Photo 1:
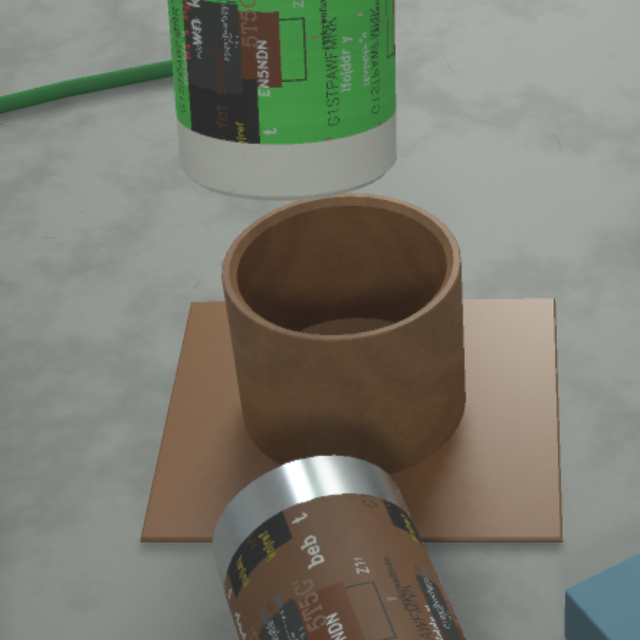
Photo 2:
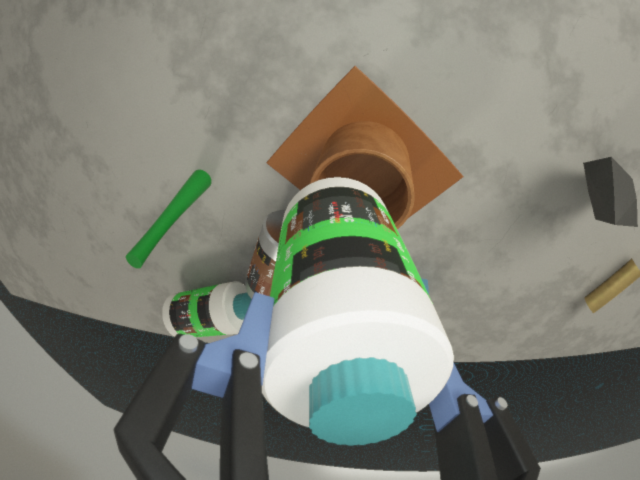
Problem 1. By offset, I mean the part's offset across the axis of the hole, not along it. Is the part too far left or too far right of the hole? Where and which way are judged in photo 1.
left
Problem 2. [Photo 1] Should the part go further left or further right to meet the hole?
right
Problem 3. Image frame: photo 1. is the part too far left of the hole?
yes
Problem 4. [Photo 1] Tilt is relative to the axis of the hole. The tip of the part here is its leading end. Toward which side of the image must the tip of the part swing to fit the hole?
Right
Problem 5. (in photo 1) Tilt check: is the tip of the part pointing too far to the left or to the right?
left
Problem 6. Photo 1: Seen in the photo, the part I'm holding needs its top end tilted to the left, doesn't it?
Yes
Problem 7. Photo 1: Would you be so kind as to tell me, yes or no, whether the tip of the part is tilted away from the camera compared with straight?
No
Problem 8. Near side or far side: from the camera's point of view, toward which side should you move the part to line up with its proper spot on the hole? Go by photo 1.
Far side
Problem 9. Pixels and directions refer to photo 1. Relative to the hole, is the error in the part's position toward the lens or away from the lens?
Toward the lens
